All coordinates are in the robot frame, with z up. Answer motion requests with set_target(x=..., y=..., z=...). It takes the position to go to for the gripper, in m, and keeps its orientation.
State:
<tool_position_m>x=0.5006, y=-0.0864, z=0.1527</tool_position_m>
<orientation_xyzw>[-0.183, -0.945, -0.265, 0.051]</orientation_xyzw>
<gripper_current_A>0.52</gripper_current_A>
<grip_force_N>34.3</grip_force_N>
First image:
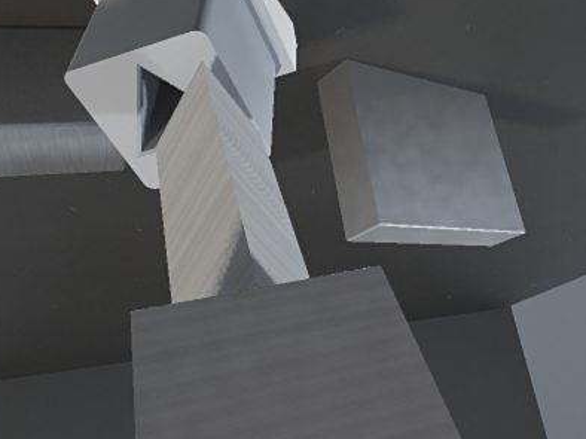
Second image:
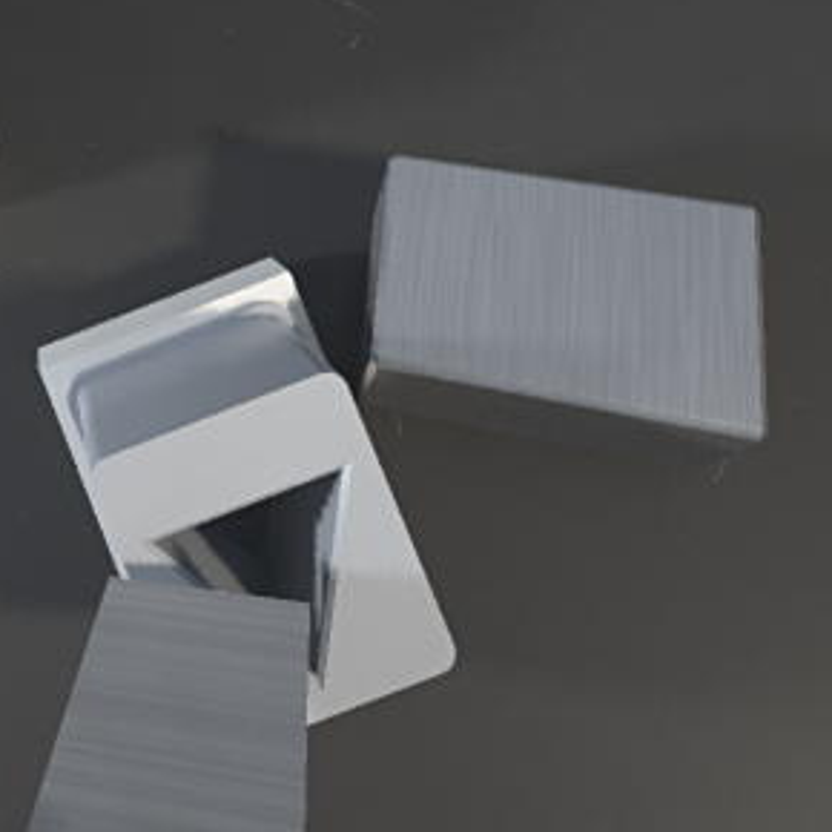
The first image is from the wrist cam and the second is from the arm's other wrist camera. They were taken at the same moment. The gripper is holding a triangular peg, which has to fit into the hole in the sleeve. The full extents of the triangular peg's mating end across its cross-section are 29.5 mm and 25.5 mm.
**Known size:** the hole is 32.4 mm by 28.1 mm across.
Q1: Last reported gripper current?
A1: 0.52 A
